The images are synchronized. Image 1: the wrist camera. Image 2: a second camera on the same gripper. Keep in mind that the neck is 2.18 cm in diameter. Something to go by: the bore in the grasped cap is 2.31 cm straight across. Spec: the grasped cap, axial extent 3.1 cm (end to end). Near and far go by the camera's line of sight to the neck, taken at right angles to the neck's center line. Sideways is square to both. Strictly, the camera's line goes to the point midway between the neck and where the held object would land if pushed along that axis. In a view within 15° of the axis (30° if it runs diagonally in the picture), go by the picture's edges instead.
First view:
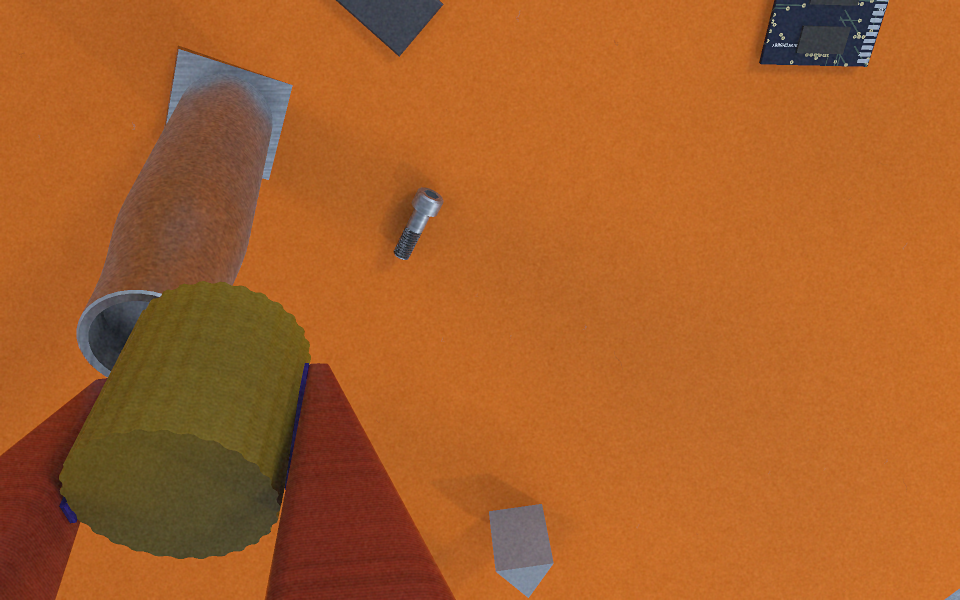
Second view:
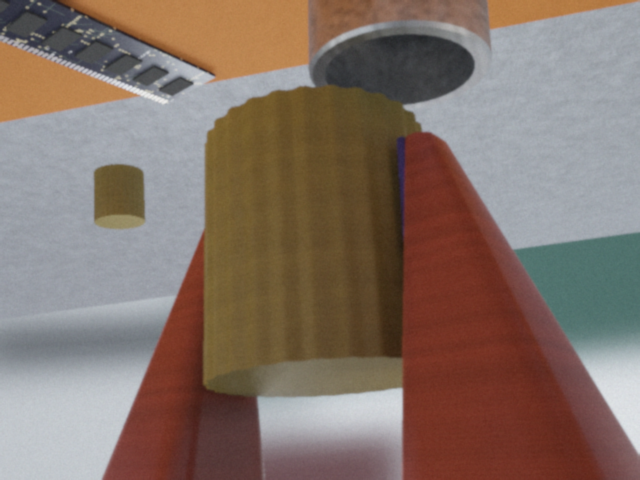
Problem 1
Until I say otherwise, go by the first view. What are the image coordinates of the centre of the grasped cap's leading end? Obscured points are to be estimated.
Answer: (225, 348)
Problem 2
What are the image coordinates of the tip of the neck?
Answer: (144, 343)
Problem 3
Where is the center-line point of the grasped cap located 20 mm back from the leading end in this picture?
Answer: (194, 438)
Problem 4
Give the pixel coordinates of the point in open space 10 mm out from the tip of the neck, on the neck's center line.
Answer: (131, 380)
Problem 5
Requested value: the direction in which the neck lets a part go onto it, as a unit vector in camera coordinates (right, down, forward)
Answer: [-0.16, -0.56, 0.81]
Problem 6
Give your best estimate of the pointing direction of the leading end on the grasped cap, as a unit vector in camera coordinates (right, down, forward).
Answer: [-0.05, -0.62, 0.78]
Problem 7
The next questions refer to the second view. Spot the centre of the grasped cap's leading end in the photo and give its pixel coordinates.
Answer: (314, 146)
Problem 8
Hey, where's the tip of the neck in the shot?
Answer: (399, 73)
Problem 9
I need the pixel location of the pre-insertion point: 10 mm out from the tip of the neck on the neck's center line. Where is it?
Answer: (402, 152)
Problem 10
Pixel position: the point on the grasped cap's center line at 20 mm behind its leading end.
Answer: (323, 290)
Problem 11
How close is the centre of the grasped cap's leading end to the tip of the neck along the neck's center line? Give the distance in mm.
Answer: 5.2 mm
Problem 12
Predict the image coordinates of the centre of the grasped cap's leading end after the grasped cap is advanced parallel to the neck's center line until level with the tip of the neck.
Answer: (313, 110)
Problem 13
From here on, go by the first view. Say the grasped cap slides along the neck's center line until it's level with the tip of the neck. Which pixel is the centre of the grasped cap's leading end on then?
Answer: (229, 330)
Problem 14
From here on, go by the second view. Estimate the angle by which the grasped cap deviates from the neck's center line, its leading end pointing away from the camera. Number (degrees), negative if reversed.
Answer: +7.0
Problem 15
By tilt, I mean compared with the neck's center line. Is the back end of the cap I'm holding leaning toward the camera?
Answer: Yes.
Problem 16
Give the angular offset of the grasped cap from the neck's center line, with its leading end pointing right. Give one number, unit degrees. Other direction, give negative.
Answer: -3.0
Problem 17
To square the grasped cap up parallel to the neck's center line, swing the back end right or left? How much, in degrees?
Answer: 3.0° left
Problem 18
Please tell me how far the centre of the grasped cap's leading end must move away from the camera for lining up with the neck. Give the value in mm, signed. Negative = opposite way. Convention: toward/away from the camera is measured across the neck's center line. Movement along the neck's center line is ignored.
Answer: -9.5
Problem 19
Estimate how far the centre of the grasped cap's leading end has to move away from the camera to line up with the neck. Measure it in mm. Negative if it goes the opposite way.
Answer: -9.5
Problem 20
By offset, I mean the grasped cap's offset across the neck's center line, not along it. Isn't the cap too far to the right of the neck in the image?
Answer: No
